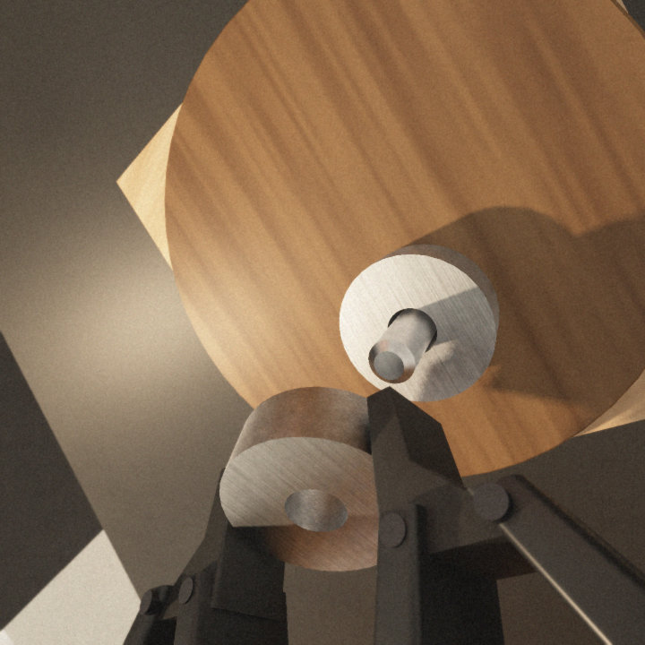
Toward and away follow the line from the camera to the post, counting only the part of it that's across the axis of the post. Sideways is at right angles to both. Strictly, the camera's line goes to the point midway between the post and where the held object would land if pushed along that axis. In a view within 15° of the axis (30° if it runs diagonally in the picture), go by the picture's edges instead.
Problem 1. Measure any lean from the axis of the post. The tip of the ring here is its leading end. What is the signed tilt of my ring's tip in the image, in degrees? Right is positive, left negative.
-18.2°
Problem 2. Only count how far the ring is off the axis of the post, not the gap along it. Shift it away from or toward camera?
Toward
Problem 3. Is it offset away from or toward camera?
Away
